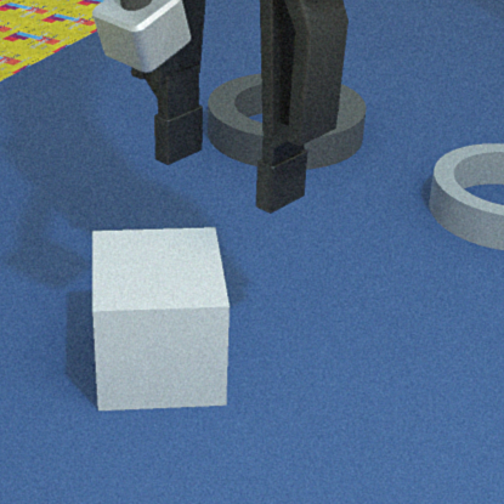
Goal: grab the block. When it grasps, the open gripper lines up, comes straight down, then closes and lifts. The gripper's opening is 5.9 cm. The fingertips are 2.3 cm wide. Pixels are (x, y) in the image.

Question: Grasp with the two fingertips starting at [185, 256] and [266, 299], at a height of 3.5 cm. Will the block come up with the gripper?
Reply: No
